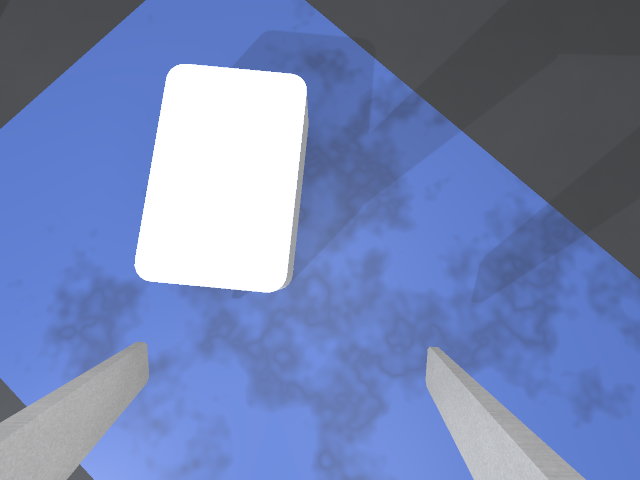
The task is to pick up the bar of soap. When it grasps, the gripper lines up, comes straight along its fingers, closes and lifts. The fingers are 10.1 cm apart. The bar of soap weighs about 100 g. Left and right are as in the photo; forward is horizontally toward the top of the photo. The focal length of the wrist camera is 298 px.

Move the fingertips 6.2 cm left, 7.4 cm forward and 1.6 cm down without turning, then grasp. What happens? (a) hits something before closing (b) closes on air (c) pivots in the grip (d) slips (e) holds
a

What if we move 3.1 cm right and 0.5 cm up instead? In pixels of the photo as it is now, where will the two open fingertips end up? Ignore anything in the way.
(230, 364) and (520, 368)
